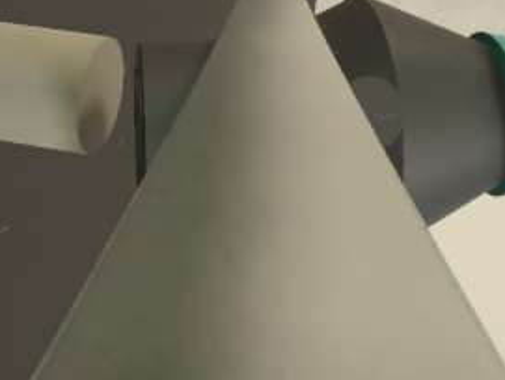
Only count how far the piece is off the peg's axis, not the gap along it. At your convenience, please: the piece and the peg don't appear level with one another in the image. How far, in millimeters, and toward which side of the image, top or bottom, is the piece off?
Toward the bottom, 4 mm
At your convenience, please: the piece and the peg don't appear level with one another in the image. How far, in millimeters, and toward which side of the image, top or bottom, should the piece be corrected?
Toward the top, 4 mm
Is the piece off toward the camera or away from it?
toward
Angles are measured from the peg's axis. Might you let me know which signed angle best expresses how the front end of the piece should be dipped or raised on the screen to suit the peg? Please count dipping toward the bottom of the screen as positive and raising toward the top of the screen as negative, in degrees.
-11.9°
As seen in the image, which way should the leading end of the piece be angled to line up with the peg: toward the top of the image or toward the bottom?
top
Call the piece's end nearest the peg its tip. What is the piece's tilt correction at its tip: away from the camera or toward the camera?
The tip needs 20.6° away from the camera.
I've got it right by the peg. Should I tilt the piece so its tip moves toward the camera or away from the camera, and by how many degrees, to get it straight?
Tip away from the camera, 20.6°
